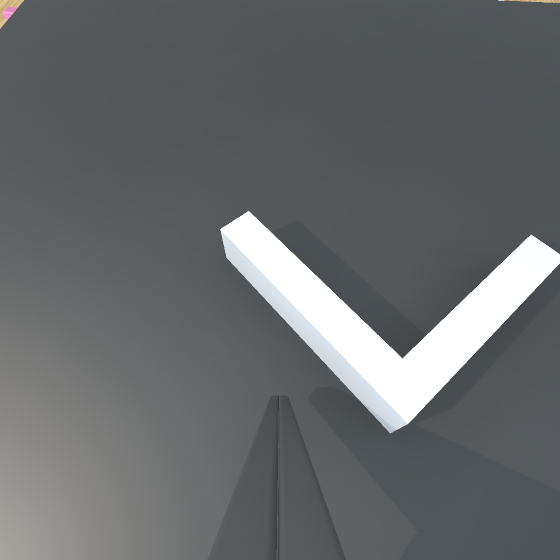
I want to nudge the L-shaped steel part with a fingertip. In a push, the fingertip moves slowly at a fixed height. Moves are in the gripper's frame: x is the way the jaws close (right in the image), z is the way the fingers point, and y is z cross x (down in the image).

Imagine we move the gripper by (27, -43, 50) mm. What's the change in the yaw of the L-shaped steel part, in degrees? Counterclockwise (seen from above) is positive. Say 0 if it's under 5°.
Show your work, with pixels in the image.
The push goes from (279, 399) to (334, 268).
In the image, it goes mostly up.
The center of mass is at (386, 314). Projected to the push's height, it's at (389, 310).
The push's line passes left of the center of mass.
Pushing up, left of the center of mass, turns it clockwise.
Answer: -23
